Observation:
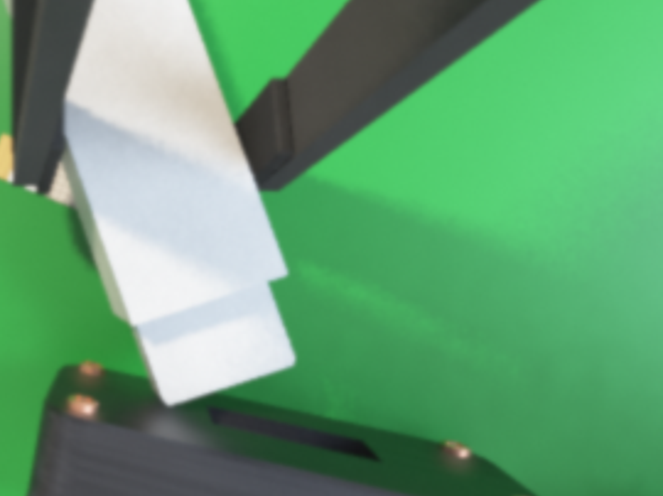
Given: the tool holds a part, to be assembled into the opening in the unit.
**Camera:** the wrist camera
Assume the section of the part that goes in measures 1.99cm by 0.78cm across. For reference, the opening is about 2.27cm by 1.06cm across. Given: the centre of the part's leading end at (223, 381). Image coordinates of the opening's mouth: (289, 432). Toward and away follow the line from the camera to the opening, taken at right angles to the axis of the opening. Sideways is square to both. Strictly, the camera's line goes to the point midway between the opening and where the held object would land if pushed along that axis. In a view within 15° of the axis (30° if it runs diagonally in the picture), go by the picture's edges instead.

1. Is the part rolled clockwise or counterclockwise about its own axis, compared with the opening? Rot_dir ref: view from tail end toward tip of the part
counterclockwise
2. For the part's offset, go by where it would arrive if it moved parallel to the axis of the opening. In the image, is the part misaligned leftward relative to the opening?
Yes
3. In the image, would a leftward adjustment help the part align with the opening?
No
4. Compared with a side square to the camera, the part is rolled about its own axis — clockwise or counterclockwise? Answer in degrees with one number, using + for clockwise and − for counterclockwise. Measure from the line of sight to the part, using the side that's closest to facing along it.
-11
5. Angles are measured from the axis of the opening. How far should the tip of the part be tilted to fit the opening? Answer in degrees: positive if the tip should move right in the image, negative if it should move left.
-29°
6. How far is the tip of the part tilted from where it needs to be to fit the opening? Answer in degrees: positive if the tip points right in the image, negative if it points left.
+29°
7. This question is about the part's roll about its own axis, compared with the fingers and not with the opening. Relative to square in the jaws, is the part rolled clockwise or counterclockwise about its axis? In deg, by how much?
clockwise, 3°
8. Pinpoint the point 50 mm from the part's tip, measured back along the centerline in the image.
(113, 72)
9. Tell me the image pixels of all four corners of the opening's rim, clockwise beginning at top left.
(206, 405), (363, 440), (384, 463), (212, 423)
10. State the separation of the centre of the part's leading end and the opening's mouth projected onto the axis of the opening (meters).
0.005 m
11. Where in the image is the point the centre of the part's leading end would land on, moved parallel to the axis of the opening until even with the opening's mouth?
(217, 413)
